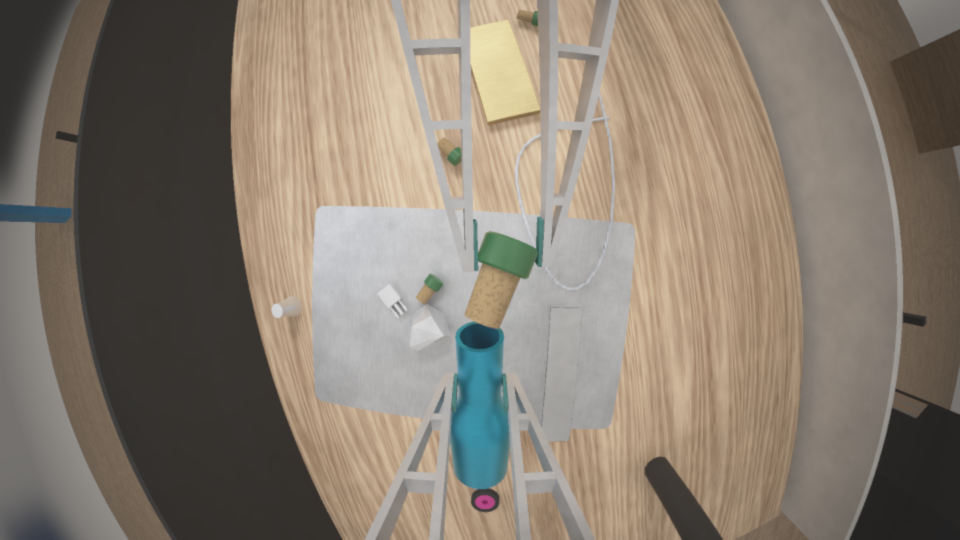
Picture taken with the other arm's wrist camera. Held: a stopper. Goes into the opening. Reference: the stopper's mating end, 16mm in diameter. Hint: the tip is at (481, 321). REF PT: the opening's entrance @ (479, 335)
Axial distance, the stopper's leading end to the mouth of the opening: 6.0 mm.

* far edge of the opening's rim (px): (479, 323)
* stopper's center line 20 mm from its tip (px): (499, 274)
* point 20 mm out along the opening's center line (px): (479, 294)
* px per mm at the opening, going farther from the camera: 1.6
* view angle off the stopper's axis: 82°
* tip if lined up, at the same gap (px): (479, 324)
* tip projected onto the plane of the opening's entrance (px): (481, 332)
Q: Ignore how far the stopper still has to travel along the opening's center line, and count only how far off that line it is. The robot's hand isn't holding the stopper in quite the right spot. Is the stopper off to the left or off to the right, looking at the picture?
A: It's off to the right.
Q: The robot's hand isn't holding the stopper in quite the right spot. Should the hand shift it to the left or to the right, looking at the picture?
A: It should shift it to the left.
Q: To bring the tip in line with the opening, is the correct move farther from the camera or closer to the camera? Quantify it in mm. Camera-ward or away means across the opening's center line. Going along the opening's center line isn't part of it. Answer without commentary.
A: 2 mm closer
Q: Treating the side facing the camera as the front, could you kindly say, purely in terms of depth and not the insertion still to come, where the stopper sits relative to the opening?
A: Behind it
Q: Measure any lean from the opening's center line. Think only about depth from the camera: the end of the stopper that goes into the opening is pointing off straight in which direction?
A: Toward the camera
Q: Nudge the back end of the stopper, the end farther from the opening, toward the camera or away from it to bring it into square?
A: Toward the camera
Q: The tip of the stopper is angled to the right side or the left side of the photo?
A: It is angled to the left side.
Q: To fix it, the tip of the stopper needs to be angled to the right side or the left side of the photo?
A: It needs to be angled to the right side.
